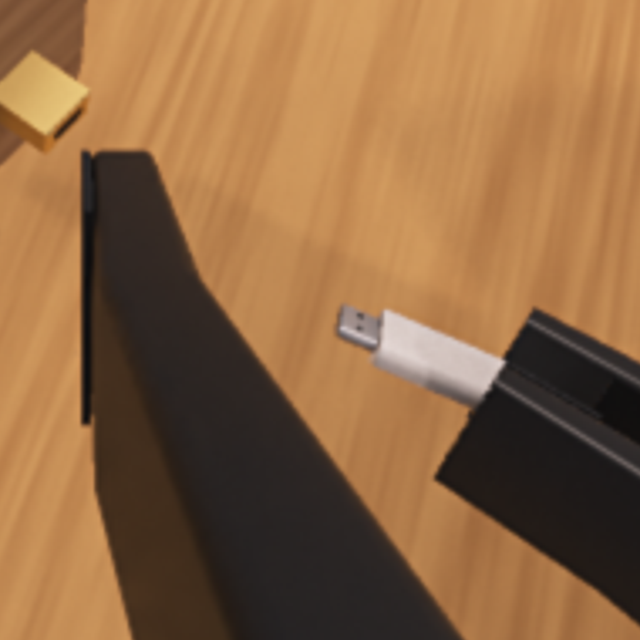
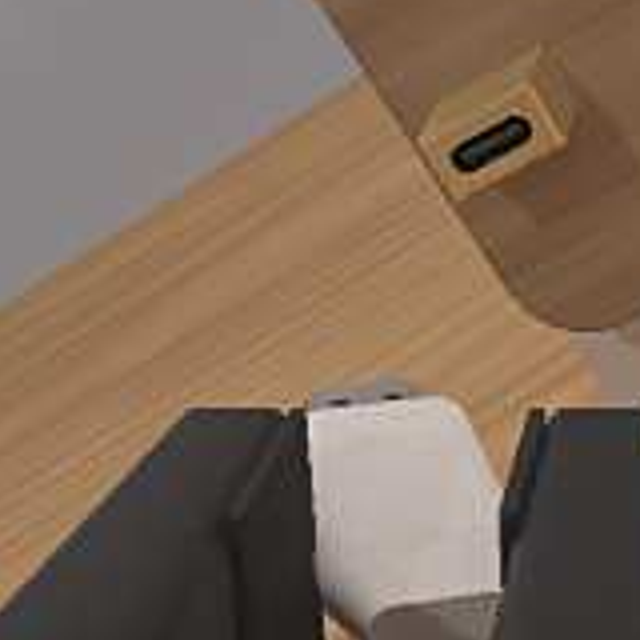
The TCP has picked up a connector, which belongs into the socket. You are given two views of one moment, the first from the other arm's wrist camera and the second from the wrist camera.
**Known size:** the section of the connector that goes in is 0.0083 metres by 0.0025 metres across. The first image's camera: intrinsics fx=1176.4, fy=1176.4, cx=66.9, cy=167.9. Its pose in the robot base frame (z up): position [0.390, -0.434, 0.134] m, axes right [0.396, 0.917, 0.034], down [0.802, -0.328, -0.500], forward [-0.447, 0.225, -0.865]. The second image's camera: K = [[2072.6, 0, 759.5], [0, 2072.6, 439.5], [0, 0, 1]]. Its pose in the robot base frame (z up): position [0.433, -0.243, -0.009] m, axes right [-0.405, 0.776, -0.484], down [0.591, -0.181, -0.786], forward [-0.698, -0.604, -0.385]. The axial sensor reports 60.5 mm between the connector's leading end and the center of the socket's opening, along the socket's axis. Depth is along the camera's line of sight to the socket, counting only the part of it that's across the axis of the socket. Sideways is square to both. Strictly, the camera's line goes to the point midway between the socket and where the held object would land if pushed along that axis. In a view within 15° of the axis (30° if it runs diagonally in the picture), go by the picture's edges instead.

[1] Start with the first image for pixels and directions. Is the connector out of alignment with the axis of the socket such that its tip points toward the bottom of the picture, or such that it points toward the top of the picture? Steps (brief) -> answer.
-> Tip at [338, 319]
20 mm back along its center line: [448, 367]
If it were straight, that would be at [440, 391]
The difference has a component of 24.8 px toward the top of the picture
At about 5.99 px/mm, that's 24.8 / 5.99 = 4.1 mm
Its tail end leans asin(4.1 / 20) = 12° that way, so its tip points toward the bottom of the picture
Answer: down
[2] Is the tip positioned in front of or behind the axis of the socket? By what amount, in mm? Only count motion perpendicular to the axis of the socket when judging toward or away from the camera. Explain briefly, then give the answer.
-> The first image: tip at [338, 319], socket at [68, 123]
The second image: tip at [362, 399], socket at [491, 144]
Let g be the gap along the axis, d the offset away from the first image's camera, and s the offset downward in the first image
s ≈ 0.8 mm
In the first image it looks 56.8 mm out along the axis: 0.95 g + 0.31 d = 56.8
In the second image it looks -2.2 mm across the axis (right is positive): 0.98 d - 0.2 s = -2.2
Solving: g = 60.5 mm, d = -2.1 mm
Answer: in front, 2.1 mm
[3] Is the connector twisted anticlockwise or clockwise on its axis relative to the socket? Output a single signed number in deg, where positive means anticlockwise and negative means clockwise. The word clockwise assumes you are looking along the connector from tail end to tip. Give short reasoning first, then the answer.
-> Across its tip, its midline runs from [335, 324] to [341, 314]
Matched to the socket, that would run from [336, 322] to [340, 317]
So it's rolled about 29° clockwise
Answer: -29
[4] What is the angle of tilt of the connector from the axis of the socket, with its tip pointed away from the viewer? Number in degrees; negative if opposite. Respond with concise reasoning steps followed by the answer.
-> If it were straight, the connector would be seen about 88° from end-on
It's seen about 101° from end-on
Its tail end leans 101 - 88 = 13° away from the viewer, so its tip points toward the viewer
Answer: -13
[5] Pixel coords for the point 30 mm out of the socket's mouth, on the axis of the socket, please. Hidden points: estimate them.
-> [197, 215]
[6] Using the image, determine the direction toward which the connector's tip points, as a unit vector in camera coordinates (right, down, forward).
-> [-0.92, -0.40, 0.07]
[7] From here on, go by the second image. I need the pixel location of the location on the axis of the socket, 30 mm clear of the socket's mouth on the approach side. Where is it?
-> [450, 254]
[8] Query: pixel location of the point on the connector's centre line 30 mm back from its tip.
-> [429, 581]
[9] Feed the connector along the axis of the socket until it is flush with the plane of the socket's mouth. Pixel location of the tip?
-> [468, 139]
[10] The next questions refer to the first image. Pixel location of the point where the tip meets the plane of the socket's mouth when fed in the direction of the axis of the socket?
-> [62, 124]
